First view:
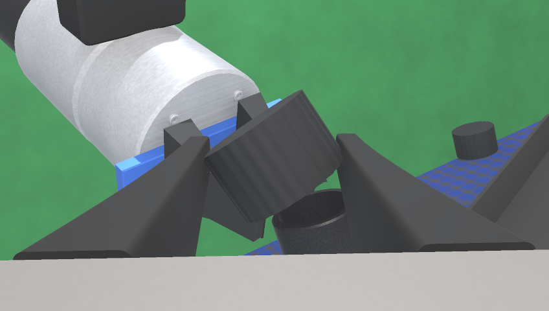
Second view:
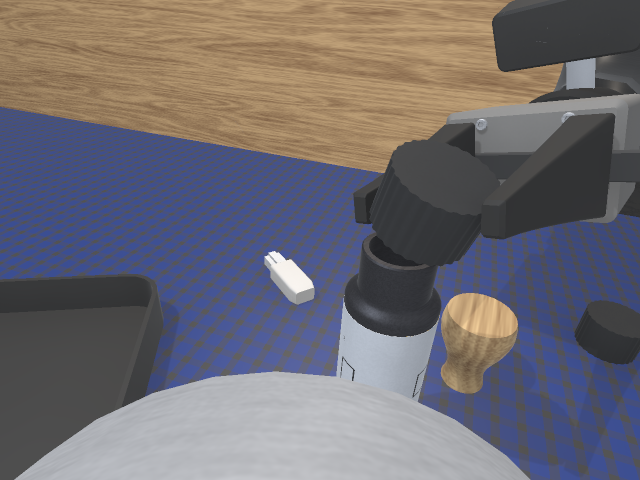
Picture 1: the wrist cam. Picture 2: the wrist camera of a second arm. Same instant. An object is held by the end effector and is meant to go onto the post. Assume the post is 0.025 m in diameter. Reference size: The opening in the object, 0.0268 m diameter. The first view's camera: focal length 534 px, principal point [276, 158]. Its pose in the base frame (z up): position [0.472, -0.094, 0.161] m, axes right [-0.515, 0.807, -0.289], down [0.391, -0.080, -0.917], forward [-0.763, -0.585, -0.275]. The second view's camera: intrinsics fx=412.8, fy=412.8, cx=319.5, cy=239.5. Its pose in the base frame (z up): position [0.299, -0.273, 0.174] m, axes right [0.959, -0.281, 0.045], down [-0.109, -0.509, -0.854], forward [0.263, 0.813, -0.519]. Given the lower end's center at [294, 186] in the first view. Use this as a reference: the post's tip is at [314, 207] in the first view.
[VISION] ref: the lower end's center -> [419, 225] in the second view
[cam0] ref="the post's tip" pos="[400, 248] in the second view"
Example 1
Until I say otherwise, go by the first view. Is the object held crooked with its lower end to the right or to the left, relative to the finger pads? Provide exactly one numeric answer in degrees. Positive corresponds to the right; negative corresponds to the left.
33
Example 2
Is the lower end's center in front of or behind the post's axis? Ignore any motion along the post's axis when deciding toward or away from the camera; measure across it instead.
in front
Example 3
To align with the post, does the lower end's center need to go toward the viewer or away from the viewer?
away
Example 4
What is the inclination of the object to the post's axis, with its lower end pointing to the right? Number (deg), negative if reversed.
17
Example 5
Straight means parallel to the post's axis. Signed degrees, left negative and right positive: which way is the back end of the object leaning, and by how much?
-17°
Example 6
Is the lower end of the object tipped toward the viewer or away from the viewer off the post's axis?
toward
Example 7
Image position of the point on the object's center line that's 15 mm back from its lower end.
[263, 141]
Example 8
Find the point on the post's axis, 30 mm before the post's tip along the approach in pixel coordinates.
[283, 105]
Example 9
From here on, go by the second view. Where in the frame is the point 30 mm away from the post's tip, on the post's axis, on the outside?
[416, 158]
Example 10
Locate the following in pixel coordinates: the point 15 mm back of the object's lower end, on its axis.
[438, 189]
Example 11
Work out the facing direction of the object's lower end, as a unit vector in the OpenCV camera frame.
[-0.20, 0.66, 0.72]
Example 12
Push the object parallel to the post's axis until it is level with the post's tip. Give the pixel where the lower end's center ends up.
[414, 248]
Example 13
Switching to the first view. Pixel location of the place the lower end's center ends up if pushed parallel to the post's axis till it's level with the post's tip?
[303, 214]
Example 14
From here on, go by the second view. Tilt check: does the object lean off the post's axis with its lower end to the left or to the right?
left
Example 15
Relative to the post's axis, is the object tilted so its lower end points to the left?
yes
